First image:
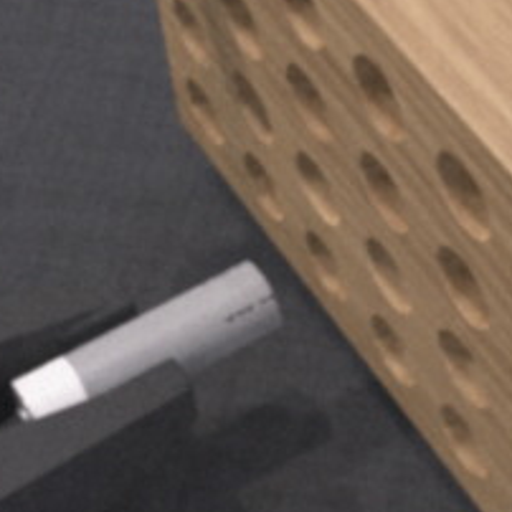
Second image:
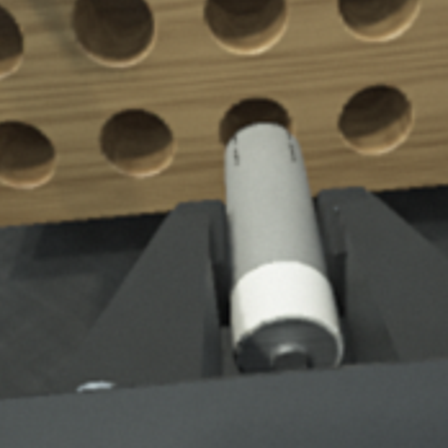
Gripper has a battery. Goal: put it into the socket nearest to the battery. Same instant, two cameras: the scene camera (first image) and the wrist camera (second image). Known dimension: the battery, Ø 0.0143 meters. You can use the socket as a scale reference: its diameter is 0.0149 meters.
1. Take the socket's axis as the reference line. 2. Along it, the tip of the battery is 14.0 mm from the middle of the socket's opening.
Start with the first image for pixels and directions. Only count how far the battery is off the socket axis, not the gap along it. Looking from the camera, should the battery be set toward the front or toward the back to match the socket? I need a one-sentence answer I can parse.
It should be set toward the back.

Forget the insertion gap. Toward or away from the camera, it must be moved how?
Away from the camera

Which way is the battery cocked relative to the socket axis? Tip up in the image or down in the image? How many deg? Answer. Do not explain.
0 degrees
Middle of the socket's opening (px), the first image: (324, 265)
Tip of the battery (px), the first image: (264, 293)
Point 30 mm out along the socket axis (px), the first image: (191, 336)
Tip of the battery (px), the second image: (263, 157)
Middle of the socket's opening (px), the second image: (256, 132)
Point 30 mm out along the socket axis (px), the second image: (267, 217)
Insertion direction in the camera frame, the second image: [-0.05, -0.59, 0.80]
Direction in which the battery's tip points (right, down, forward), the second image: [-0.05, -0.59, 0.80]
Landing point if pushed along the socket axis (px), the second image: (258, 122)
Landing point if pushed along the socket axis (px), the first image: (325, 260)
